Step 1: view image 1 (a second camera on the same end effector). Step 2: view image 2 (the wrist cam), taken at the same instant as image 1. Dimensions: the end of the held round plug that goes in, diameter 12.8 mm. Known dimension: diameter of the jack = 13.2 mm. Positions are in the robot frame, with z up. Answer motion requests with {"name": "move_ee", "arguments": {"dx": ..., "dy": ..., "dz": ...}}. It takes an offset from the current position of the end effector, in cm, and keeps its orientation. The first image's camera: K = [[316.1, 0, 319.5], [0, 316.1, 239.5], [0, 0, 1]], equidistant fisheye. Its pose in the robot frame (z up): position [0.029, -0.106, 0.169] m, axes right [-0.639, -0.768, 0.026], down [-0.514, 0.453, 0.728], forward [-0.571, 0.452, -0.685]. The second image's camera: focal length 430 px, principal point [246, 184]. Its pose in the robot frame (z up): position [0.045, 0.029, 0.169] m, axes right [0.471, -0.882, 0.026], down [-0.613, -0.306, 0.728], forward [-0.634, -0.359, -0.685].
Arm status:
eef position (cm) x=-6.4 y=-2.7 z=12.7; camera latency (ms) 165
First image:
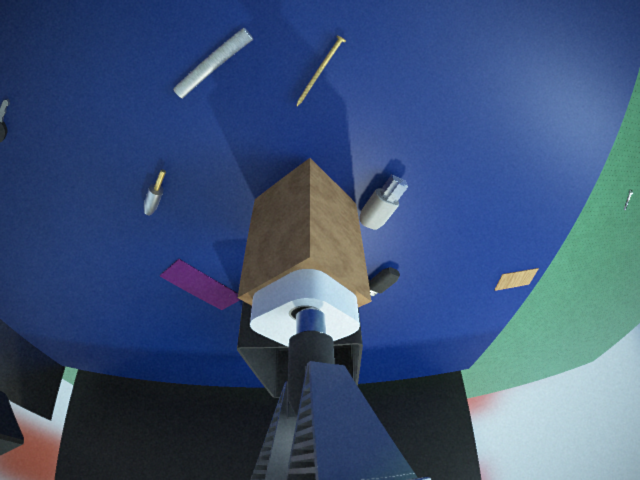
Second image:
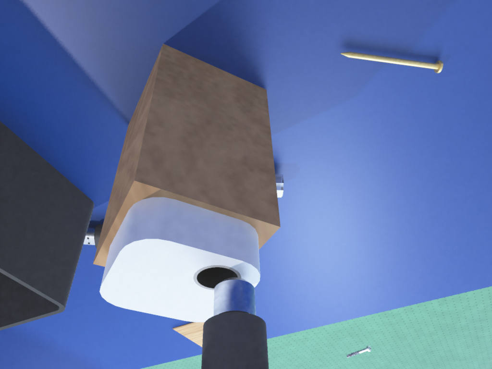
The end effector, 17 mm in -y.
{"name": "move_ee", "arguments": {"dx": 0.0, "dy": -1.7, "dz": 0.0}}
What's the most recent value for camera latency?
165 ms
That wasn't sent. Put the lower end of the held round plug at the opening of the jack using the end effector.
{"name": "move_ee", "arguments": {"dx": -0.2, "dy": 0.5, "dz": -0.2}}
